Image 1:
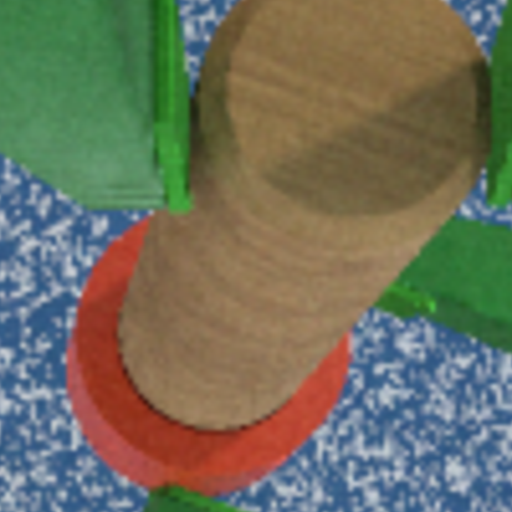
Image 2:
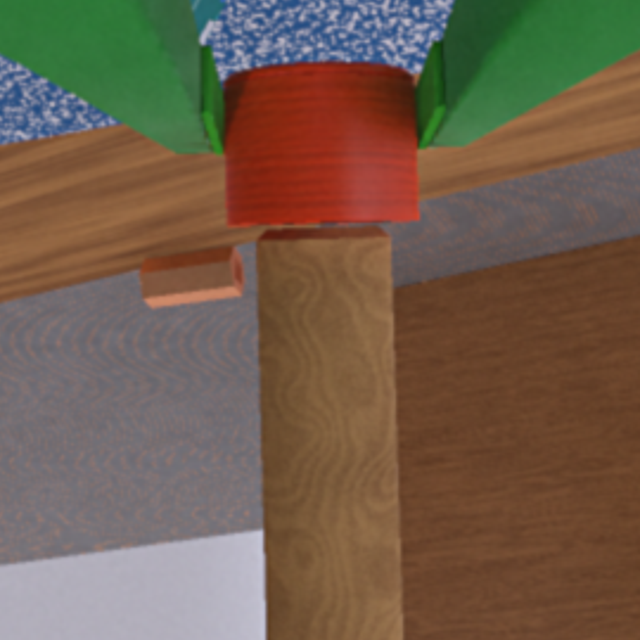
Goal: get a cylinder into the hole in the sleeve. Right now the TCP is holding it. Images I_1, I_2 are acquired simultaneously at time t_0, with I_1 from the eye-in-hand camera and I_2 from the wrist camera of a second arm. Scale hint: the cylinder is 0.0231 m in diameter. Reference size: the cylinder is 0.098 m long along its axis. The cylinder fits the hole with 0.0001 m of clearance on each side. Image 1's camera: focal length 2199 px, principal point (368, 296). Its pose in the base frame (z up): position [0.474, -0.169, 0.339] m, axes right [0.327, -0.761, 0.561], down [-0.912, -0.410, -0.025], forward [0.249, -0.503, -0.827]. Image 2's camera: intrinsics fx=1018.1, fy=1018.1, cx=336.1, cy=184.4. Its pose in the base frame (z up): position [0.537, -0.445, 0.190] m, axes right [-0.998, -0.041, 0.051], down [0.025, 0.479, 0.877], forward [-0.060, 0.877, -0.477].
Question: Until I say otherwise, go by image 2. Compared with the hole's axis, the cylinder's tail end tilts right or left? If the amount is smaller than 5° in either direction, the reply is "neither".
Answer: neither
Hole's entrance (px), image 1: (214, 336)
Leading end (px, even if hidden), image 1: (215, 335)
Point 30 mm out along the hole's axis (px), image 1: (245, 284)
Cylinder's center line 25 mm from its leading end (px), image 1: (239, 292)
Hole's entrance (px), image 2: (322, 223)
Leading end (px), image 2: (322, 227)
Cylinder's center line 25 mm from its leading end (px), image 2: (327, 374)
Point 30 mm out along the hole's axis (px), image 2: (327, 399)
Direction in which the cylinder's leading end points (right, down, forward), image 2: [-0.03, -1.00, 0.05]
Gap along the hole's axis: 0.0007 m
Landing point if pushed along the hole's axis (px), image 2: (322, 223)
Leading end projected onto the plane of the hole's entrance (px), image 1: (214, 336)
